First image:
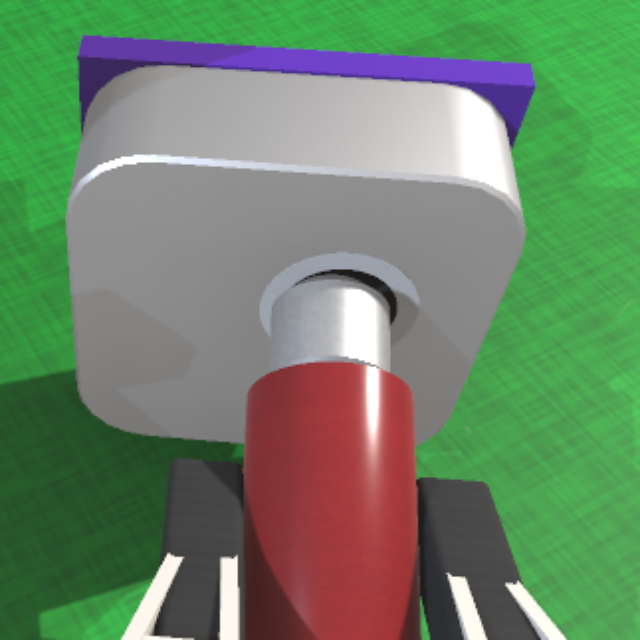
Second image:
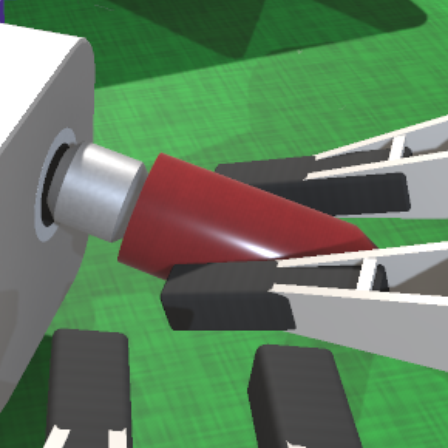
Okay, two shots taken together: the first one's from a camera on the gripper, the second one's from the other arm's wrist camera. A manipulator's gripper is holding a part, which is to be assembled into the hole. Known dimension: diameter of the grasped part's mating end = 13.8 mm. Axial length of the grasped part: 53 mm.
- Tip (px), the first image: (329,297)
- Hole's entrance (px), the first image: (338,310)
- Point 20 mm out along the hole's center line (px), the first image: (341,442)
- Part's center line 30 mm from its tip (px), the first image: (327,535)
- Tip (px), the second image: (58,176)
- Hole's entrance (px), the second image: (56,185)
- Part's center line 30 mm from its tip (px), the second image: (234,244)
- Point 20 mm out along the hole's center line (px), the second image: (173,212)
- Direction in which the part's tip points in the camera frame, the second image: [-0.91, -0.37, 0.17]
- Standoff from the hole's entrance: 1.1 mm
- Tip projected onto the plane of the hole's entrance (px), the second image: (52,175)
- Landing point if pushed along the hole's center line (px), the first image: (329,291)

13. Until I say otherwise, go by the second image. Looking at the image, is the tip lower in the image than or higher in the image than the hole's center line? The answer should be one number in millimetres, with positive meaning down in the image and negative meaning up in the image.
-1.5

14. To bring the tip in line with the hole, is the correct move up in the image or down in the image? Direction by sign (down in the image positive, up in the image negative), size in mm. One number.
1.5

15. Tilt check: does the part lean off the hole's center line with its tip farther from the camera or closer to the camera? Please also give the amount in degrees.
Closer, 7.5°

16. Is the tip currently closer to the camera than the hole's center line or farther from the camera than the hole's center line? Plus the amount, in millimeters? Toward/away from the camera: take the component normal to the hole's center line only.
Closer, 3.3 mm

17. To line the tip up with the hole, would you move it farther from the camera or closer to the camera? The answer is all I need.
Farther

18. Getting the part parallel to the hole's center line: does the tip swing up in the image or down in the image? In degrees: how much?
Down, 8.1°

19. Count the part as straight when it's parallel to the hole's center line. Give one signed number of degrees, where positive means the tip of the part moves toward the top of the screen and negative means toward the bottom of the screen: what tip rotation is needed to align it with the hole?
-8.1

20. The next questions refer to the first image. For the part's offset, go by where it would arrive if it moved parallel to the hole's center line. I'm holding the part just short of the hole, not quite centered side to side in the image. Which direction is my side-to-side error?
Leftward.

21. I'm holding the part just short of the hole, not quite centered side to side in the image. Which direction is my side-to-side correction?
Rightward.
